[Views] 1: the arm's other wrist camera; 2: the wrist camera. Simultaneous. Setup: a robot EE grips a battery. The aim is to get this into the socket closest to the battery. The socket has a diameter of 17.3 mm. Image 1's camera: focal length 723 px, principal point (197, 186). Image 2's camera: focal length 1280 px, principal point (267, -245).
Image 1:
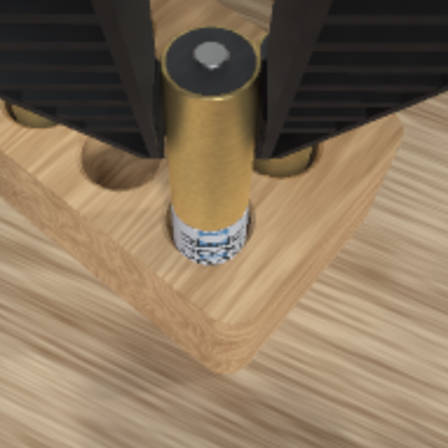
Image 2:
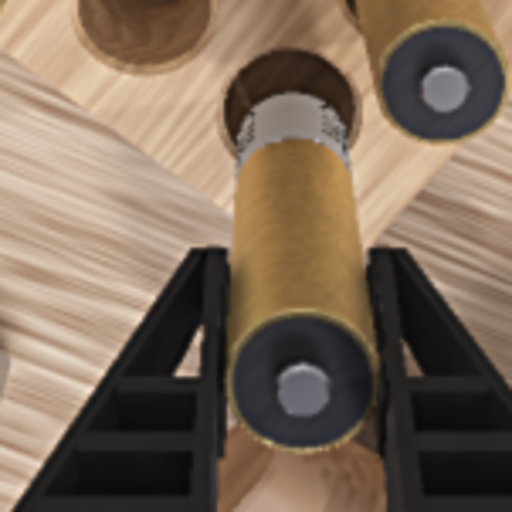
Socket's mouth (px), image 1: (208, 217)
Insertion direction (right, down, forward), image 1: [0.00, 0.48, 0.88]

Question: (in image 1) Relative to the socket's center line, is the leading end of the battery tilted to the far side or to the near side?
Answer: Near side
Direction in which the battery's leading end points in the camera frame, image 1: [0.01, 0.54, 0.84]
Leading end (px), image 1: (209, 233)

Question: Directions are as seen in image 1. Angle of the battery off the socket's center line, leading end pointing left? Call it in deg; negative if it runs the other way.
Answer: -1.1

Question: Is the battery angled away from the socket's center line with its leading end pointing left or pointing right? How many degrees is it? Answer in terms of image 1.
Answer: Right, 1.1°
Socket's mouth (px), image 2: (289, 114)
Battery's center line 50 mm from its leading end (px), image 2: (302, 383)

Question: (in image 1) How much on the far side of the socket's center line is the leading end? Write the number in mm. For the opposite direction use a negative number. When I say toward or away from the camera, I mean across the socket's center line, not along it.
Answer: -4.0
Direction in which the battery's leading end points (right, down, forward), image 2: [0.00, -0.13, 0.99]
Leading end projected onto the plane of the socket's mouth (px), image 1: (209, 234)
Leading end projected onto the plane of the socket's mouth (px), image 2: (292, 142)
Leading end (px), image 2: (292, 144)
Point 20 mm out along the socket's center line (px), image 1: (210, 166)
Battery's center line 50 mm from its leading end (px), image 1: (210, 59)
